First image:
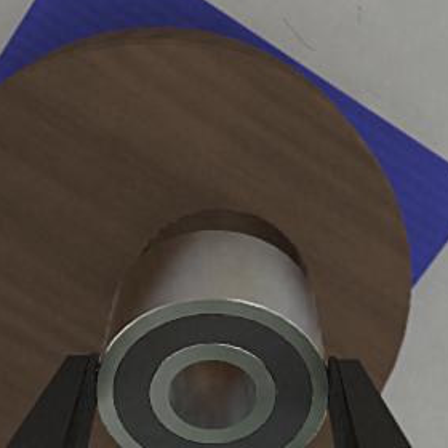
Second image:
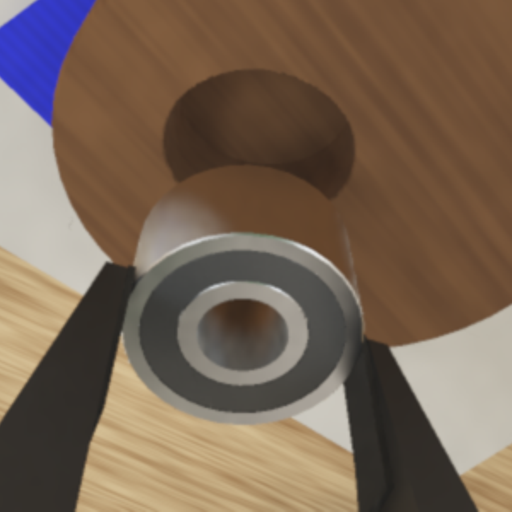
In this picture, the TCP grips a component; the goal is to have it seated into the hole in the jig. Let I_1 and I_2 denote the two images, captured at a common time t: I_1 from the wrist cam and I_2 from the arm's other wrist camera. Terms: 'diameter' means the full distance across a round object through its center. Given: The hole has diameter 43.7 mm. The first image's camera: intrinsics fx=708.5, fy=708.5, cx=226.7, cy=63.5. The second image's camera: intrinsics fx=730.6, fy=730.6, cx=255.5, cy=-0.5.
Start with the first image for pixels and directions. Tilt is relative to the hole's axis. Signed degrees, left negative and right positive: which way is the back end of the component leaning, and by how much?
-2.1°
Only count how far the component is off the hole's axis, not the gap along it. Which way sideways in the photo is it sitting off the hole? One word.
left
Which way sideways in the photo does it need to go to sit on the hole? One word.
right
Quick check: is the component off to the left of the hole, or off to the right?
It's off to the left.
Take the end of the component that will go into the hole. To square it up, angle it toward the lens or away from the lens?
Away from the lens
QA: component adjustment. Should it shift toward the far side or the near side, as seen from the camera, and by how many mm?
Far side, 7.5 mm
